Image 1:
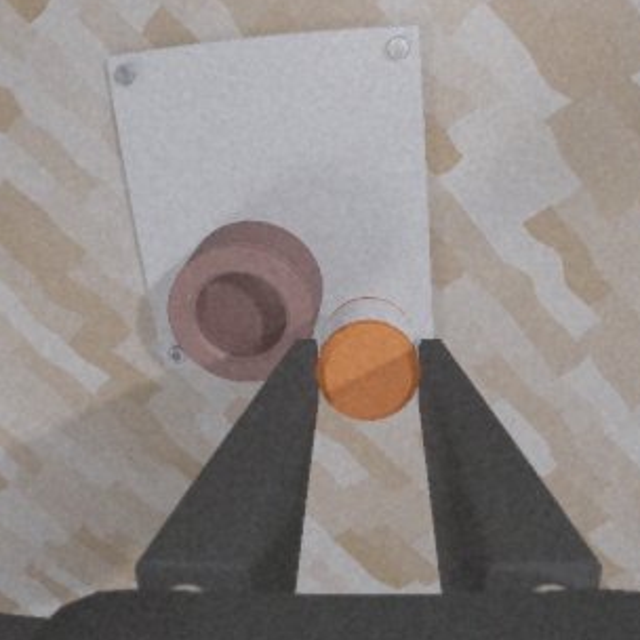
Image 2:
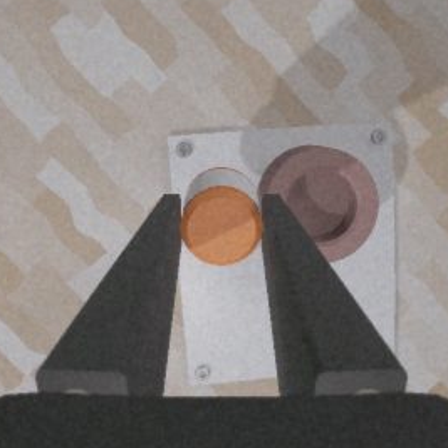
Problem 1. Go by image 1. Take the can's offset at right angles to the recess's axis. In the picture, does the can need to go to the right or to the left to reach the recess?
It needs to go to the left.
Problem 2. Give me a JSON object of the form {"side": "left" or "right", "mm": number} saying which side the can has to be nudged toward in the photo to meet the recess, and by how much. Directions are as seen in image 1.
{"side": "left", "mm": 34.1}
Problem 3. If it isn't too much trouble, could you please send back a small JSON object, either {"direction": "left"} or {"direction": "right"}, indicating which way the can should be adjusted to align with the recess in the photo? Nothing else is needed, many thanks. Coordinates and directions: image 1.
{"direction": "left"}
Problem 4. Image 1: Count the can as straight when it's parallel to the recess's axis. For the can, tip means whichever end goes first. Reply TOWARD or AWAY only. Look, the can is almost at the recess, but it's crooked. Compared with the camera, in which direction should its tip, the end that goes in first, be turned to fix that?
TOWARD
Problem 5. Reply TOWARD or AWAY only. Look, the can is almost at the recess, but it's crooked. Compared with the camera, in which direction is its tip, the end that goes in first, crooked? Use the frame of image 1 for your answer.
AWAY
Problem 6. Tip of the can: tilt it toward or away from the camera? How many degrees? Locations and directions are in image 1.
Toward, 11°
